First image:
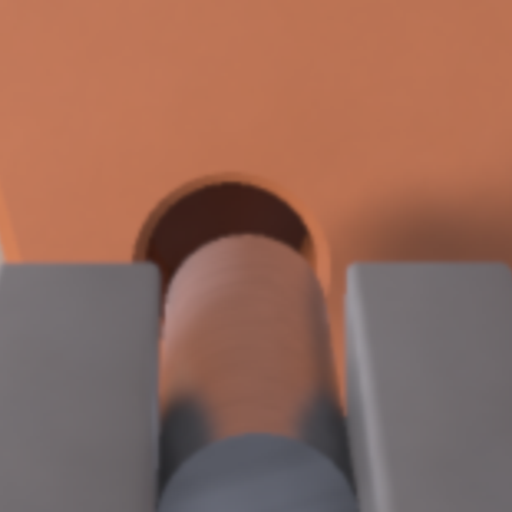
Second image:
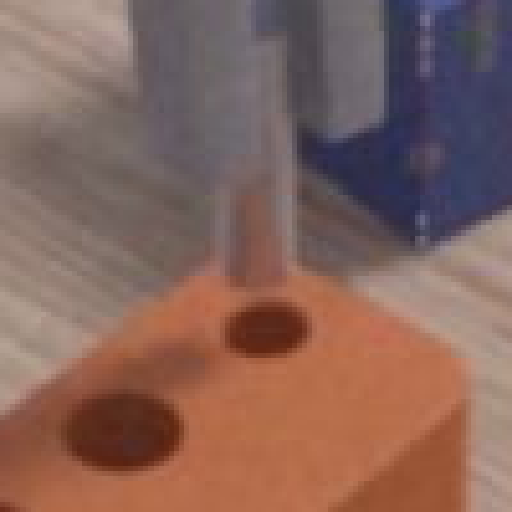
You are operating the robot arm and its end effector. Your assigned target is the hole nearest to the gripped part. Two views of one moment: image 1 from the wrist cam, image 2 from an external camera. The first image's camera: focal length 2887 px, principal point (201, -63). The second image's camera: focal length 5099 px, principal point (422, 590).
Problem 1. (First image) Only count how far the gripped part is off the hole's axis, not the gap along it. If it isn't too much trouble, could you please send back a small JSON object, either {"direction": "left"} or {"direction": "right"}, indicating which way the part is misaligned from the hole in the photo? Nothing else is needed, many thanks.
{"direction": "right"}
